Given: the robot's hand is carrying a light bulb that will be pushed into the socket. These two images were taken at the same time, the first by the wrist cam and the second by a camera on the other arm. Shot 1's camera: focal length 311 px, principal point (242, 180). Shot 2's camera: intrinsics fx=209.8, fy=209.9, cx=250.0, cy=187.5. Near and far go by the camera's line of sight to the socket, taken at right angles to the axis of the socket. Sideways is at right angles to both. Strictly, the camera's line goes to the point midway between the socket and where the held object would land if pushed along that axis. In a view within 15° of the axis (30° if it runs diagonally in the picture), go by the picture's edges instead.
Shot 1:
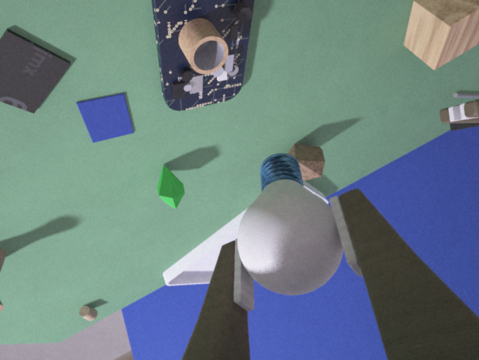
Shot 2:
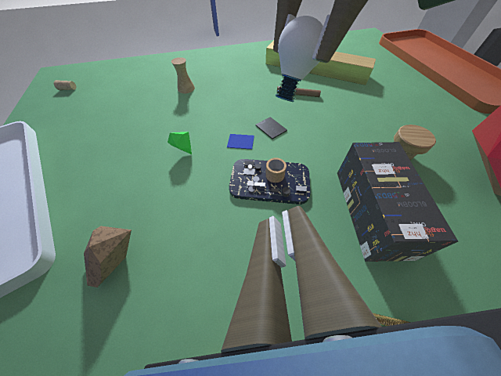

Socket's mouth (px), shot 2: (276, 165)
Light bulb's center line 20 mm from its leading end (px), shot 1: (285, 210)
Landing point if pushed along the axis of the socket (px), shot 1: (208, 57)
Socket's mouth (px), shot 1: (209, 56)
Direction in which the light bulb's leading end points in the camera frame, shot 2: [-0.26, 0.84, 0.48]
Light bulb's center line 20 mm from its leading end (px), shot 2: (295, 66)
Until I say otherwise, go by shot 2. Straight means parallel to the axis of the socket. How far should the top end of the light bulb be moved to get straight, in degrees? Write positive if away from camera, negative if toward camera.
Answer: -28°
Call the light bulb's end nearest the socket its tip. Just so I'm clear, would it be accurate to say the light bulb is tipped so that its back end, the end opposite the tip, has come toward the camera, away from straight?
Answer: No
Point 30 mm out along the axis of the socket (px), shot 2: (279, 141)
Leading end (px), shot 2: (284, 99)
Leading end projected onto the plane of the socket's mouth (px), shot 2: (275, 164)
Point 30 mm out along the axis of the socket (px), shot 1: (236, 98)
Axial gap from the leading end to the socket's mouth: 67 mm
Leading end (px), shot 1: (279, 168)
